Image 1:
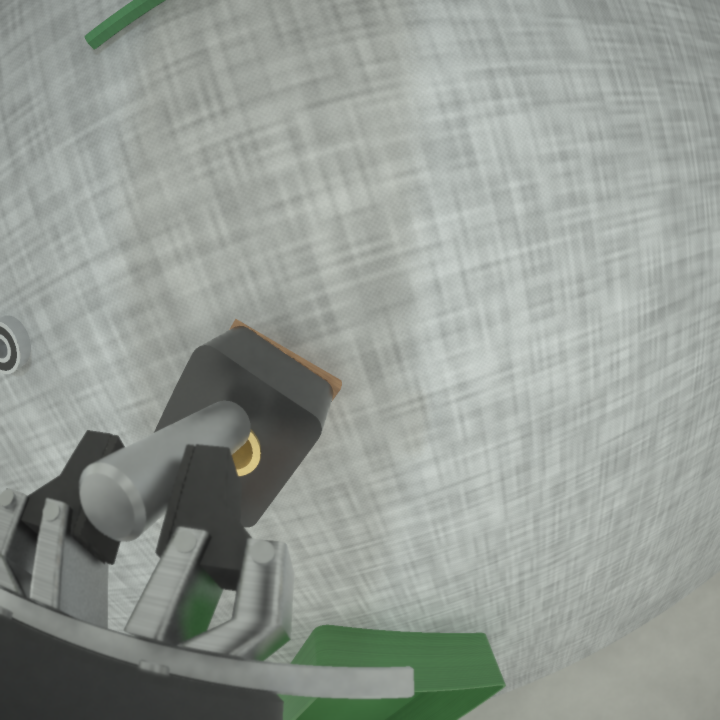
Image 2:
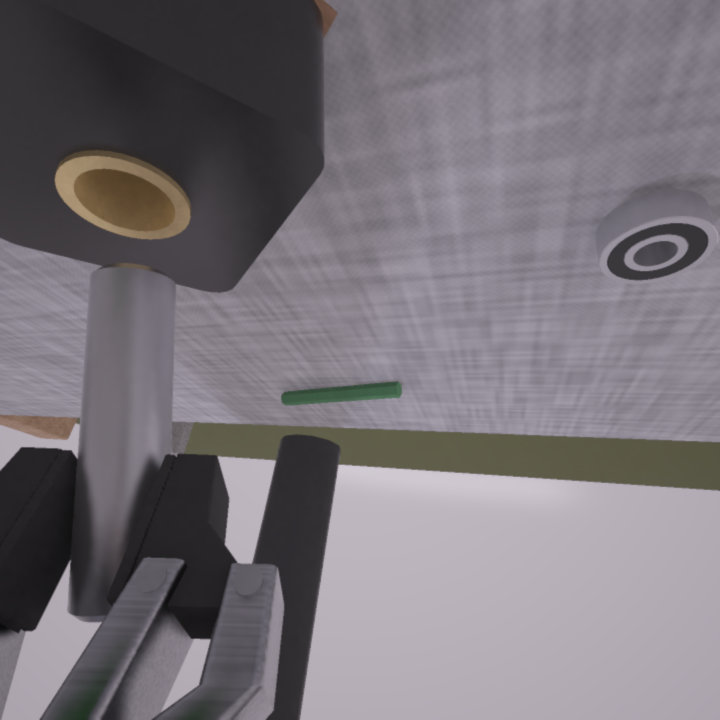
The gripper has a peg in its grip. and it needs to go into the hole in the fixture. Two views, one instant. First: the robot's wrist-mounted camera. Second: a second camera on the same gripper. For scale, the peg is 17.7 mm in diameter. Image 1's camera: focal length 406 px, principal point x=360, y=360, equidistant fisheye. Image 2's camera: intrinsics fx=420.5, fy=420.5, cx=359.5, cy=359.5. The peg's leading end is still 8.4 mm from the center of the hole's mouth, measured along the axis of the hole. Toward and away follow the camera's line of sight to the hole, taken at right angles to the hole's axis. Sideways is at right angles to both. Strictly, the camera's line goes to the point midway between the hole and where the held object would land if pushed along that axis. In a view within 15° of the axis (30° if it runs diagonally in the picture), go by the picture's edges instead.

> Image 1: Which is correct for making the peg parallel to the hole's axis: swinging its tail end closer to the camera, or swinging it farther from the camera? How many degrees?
Farther, 7°
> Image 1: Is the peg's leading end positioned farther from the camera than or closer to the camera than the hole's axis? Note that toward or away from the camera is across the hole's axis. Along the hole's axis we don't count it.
Closer
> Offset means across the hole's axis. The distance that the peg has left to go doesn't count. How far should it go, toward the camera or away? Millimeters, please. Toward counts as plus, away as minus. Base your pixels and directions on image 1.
-13.8 mm
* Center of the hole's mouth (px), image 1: x=230, y=448
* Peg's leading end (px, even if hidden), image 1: x=228, y=424
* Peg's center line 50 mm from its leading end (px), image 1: x=156, y=472
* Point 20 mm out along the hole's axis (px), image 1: x=211, y=474
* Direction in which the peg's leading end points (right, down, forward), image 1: [0.06, -0.09, 0.99]
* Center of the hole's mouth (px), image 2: x=126, y=203
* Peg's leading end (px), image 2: x=135, y=275
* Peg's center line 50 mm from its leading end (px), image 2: x=124, y=498
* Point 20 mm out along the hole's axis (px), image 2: x=110, y=287
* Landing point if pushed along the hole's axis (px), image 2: x=140, y=245
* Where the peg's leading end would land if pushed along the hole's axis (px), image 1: x=236, y=415
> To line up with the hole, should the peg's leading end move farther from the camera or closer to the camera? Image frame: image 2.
Closer
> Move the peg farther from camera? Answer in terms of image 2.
No
